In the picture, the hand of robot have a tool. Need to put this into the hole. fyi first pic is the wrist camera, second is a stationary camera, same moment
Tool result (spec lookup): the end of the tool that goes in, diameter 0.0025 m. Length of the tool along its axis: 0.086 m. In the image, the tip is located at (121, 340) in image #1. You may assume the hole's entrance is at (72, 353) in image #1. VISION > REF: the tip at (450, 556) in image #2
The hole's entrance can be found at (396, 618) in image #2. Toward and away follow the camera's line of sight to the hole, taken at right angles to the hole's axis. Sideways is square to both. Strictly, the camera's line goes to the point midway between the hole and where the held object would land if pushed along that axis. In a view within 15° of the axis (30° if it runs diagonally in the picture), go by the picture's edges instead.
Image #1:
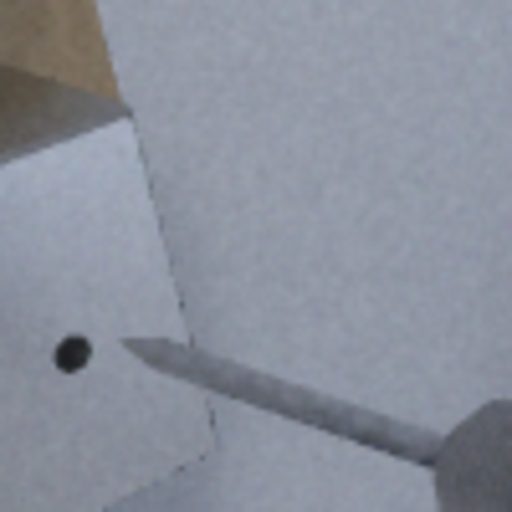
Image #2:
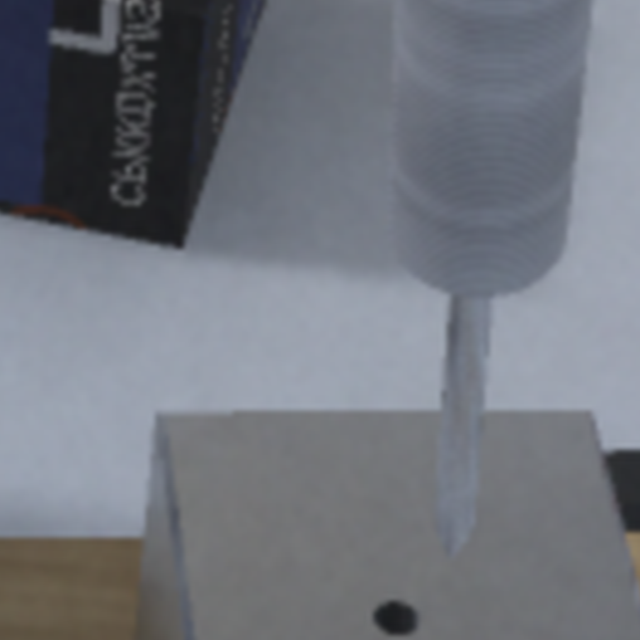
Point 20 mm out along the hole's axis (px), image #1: (232, 427)
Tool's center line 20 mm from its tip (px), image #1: (337, 417)
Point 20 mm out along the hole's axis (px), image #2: (434, 386)
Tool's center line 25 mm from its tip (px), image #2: (470, 310)
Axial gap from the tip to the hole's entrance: 6.4 mm
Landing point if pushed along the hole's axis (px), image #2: (438, 627)
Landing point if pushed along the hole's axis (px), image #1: (73, 319)
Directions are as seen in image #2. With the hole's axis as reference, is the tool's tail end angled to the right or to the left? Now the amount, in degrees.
3 deg left
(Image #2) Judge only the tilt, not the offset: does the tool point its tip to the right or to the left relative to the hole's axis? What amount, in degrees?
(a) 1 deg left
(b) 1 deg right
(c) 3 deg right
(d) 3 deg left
c
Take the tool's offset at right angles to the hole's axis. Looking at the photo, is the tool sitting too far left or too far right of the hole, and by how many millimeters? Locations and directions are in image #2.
Too far right, 2.7 mm
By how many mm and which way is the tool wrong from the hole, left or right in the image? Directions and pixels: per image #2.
2.7 mm right
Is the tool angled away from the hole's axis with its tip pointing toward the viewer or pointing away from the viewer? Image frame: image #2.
Away
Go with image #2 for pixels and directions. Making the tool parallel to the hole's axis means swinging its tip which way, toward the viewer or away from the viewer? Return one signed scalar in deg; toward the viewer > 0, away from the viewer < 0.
12
